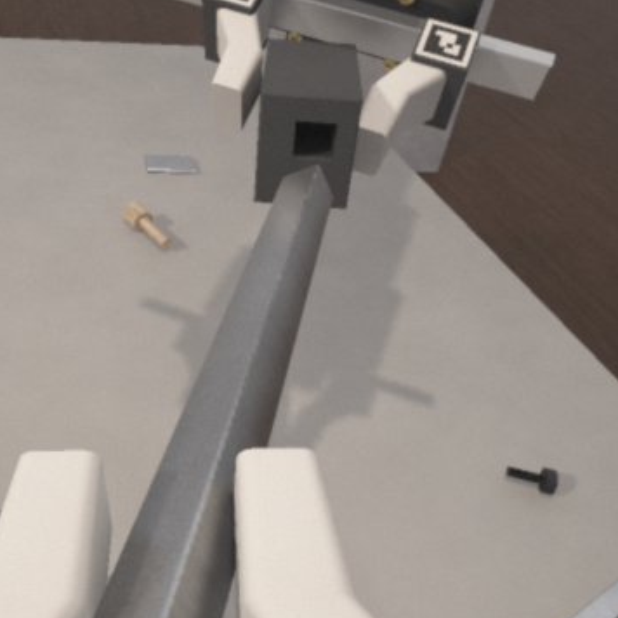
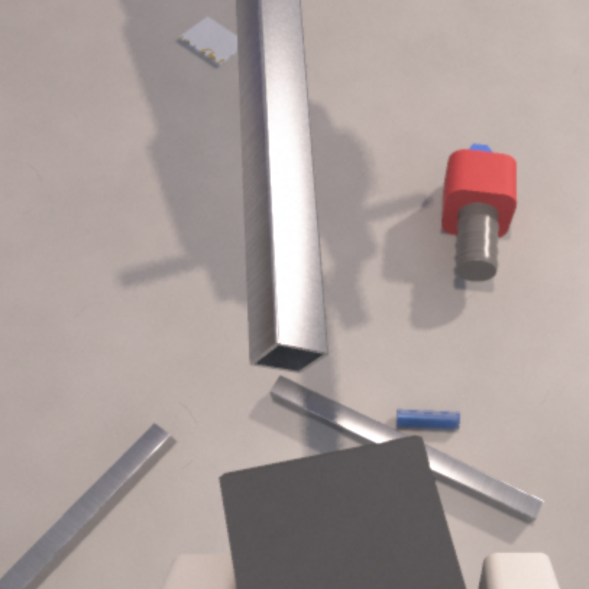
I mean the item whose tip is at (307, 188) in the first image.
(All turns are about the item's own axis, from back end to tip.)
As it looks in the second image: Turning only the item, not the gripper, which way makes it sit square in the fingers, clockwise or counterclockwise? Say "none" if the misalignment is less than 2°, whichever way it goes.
Counterclockwise
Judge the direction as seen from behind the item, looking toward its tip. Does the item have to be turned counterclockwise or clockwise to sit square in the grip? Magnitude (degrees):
28° clockwise
